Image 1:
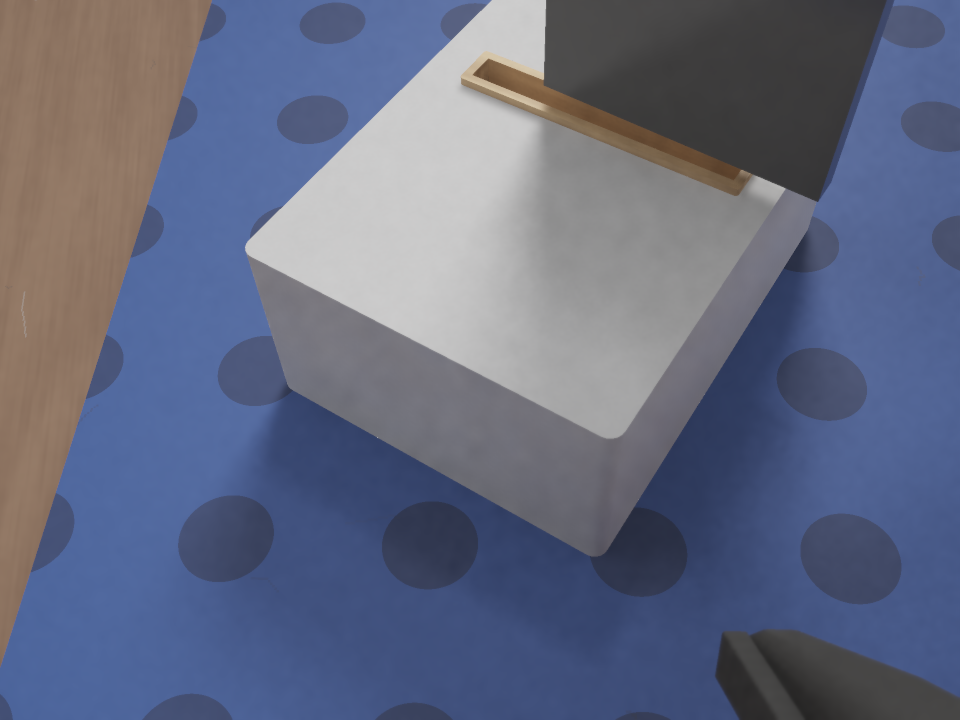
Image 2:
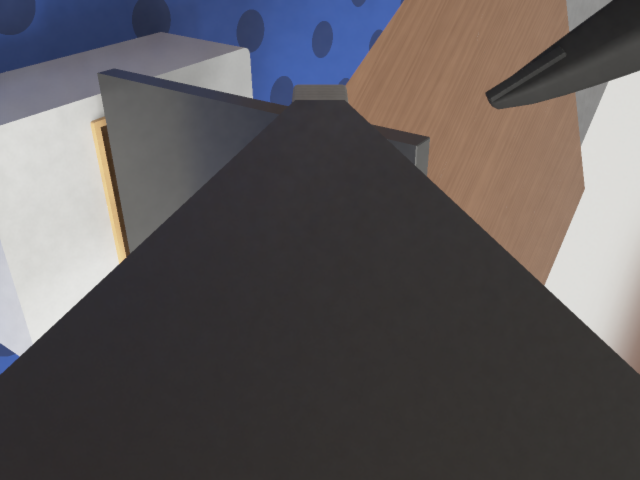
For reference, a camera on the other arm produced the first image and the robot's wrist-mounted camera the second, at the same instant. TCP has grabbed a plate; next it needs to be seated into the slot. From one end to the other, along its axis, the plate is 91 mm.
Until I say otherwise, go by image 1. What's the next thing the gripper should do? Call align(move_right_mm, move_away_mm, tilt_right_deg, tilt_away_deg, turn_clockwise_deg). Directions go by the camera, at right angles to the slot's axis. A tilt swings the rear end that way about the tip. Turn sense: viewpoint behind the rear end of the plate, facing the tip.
align(-14.0, 5.6, 0, 1, -1)
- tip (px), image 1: [681, 132]
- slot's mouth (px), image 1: [604, 116]
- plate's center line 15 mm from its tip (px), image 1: [693, 65]
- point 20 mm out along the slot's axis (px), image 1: [612, 24]
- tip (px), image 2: [122, 167]
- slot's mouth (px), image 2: [126, 212]
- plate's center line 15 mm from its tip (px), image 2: [159, 180]
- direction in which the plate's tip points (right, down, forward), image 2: [-0.82, -0.28, 0.51]
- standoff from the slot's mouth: 2.7 mm
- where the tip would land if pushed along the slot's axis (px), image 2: [116, 165]
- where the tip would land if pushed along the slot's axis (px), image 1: [679, 144]
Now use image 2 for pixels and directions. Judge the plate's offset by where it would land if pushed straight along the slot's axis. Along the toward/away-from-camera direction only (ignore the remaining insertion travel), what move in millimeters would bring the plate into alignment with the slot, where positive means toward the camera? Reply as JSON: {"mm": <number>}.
{"mm": -9.8}
